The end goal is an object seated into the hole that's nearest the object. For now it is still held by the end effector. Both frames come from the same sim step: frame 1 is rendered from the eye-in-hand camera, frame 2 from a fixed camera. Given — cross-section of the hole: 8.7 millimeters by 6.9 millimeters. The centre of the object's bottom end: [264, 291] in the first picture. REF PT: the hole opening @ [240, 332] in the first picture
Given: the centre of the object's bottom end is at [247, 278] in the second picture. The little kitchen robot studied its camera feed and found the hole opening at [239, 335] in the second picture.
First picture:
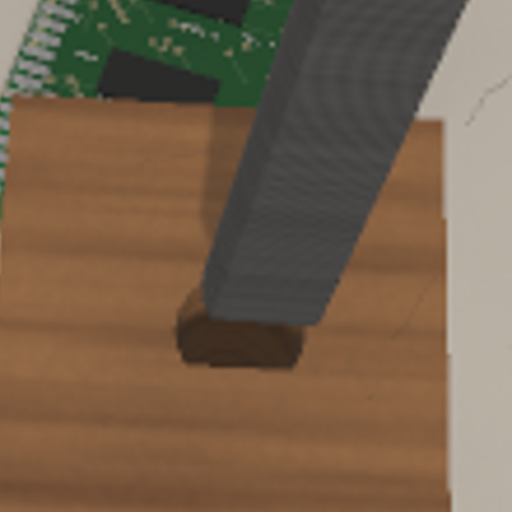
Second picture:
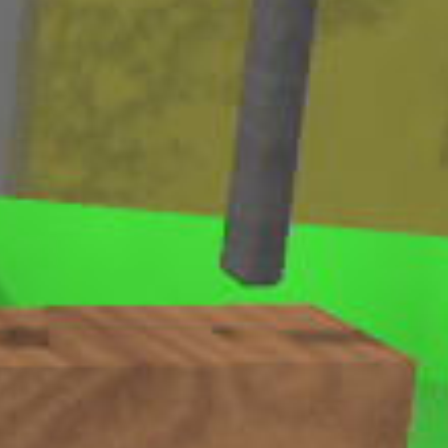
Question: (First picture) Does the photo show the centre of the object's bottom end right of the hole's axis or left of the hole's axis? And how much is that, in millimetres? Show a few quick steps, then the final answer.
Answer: Bottom at [264, 291], hole at [240, 332]
Gap along the axis ≈ 7.2 mm
Pushed straight in, it lands at [254, 334]
Its miss has a component of 14.3 px right
Scale that way ≈ 14.94 px/mm
Offset = 14.3 / 14.94 = 1.0 mm
Answer: 1.0 mm right

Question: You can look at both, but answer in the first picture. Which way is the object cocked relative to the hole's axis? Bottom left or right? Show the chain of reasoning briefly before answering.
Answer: Bottom at [264, 291]
30 mm back along its center line: [349, 75]
If it were straight, that would be at [314, 68]
The difference has a component of 35.5 px right
At about 18.57 px/mm, that's 35.5 / 18.57 = 1.9 mm
Its top leans asin(1.9 / 30) = 4° that way, so its bottom points left
Answer: Left

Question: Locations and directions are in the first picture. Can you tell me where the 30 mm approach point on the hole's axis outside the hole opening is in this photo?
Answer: [283, 126]

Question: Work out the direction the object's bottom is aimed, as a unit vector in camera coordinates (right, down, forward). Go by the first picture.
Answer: [-0.19, 0.49, 0.85]

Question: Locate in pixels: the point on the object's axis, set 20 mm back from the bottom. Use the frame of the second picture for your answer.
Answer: [268, 116]

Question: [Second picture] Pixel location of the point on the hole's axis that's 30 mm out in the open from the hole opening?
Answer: [265, 88]

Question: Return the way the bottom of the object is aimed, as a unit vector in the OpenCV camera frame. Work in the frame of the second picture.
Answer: [-0.06, 0.92, 0.40]

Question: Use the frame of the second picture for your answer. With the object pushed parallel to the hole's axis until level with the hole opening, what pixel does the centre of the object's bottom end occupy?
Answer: [241, 337]
